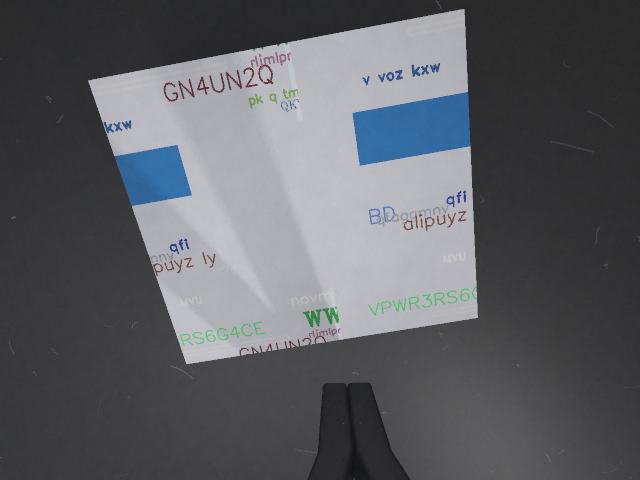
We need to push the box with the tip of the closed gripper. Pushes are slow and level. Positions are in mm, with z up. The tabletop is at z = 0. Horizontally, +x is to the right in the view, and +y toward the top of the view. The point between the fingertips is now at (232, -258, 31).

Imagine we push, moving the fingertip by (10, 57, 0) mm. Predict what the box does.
It slides, and turns counterclockwise by about 20° (seen from above).

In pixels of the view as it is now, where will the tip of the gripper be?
(388, 231)

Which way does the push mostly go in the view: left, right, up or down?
up
